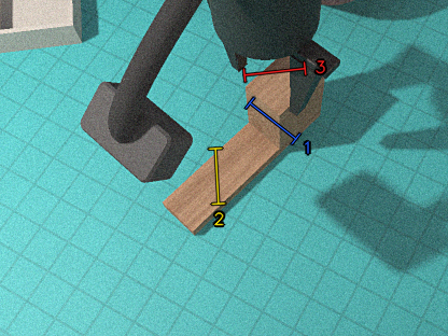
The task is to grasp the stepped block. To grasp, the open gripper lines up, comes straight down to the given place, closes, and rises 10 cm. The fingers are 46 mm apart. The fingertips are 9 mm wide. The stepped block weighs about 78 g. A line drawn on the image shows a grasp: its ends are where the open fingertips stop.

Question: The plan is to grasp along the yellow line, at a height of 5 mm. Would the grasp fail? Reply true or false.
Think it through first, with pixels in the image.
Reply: Open fingertips: [215, 148] and [218, 203]
Way in: a finger hits the stepped block at [212, 202].
Answer: true
